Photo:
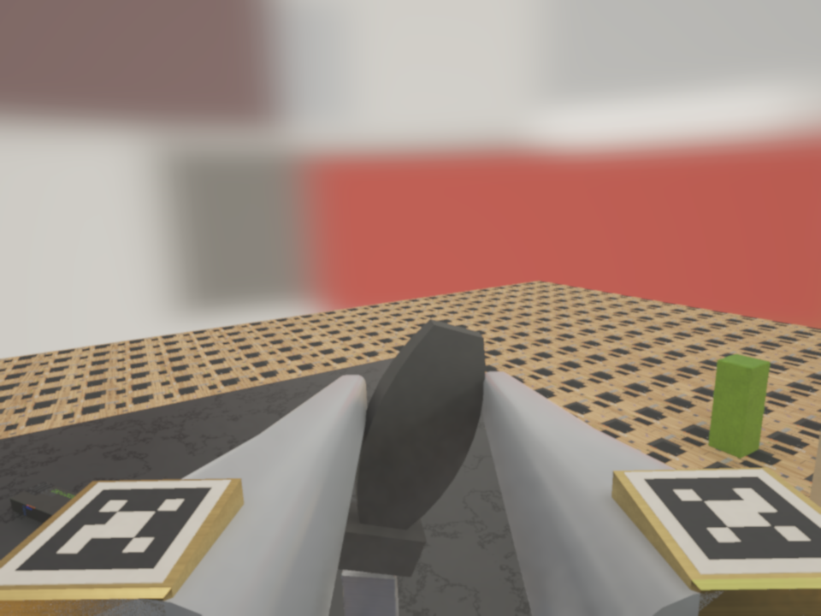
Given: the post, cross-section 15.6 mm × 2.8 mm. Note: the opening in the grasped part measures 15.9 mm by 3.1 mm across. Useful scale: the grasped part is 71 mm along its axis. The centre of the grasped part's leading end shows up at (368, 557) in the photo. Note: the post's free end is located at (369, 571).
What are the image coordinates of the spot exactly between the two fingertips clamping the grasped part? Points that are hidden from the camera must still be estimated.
(423, 395)
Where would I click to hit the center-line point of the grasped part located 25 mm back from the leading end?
(396, 484)
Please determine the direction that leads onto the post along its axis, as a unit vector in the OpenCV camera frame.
[0.03, 0.98, 0.21]
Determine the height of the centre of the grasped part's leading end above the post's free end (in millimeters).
4.7
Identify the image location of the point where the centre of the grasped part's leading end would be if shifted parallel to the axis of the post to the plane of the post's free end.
(369, 571)
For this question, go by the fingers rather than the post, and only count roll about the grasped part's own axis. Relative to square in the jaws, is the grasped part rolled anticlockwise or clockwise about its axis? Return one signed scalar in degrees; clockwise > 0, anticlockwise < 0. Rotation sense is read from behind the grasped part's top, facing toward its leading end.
-12.2
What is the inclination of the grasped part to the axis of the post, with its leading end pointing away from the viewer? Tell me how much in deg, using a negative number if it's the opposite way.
6.0
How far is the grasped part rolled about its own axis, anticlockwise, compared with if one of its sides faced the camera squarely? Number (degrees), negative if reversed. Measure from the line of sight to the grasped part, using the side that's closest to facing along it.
22.7
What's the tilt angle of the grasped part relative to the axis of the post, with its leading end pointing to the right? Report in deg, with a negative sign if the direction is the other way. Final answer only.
-20.1
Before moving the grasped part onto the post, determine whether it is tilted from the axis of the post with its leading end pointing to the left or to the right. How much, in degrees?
20.1° left
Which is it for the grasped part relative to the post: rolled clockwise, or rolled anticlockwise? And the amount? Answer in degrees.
19.5° anticlockwise
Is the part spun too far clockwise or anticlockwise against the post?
anticlockwise
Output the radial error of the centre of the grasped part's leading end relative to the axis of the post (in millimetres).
0.1
